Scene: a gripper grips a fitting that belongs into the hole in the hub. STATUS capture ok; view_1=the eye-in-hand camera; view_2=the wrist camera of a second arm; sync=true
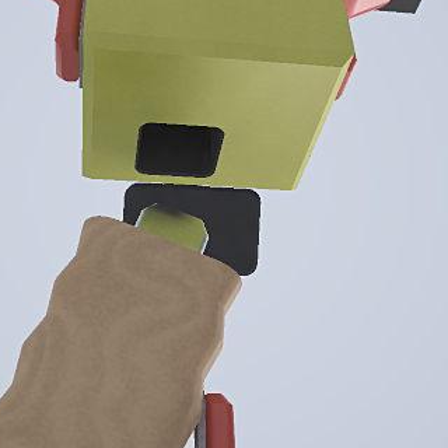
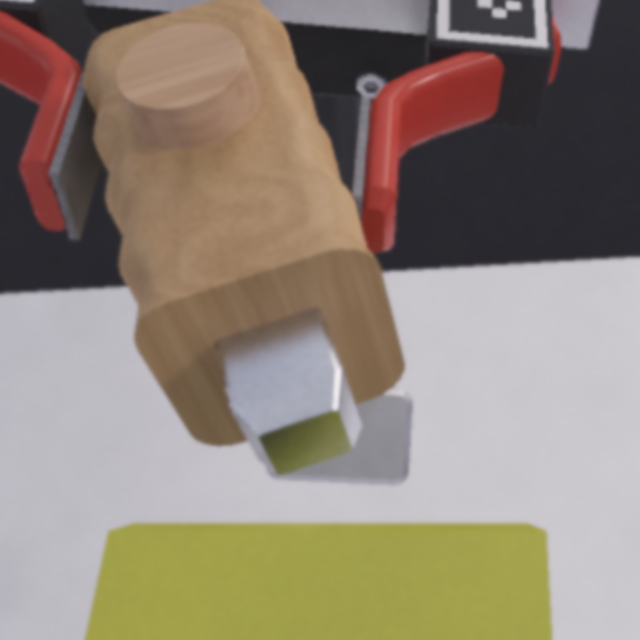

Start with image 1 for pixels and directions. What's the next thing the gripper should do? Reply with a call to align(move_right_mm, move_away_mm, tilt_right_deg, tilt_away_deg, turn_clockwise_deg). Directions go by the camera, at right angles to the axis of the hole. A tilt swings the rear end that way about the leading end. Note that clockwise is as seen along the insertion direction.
align(0.6, -6.7, 19, 3, -6)

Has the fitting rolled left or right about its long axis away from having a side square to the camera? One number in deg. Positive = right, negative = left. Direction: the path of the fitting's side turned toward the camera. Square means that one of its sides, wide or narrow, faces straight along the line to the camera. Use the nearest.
0

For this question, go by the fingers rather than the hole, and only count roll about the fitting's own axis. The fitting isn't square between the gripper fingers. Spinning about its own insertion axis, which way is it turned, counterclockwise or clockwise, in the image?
clockwise

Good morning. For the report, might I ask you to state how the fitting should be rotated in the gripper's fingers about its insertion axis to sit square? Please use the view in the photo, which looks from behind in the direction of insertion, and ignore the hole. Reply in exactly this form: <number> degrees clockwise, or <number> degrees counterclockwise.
12 degrees counterclockwise
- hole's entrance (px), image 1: (178, 151)
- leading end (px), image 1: (175, 224)
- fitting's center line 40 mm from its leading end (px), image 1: (86, 443)
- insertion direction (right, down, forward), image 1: [-0.01, -0.81, 0.58]
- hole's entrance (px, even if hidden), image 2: (305, 565)
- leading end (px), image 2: (307, 443)
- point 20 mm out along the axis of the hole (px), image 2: (320, 405)
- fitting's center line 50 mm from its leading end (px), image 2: (215, 139)
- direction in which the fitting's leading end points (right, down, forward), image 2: [0.32, 0.78, -0.54]
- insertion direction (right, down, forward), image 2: [0.00, 0.83, -0.55]
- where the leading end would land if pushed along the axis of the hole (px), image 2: (297, 536)
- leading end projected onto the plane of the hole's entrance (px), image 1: (174, 174)

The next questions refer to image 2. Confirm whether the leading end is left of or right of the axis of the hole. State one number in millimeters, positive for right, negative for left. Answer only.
-1

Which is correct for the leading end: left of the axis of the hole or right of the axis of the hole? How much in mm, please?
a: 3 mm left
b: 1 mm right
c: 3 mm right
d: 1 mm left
d
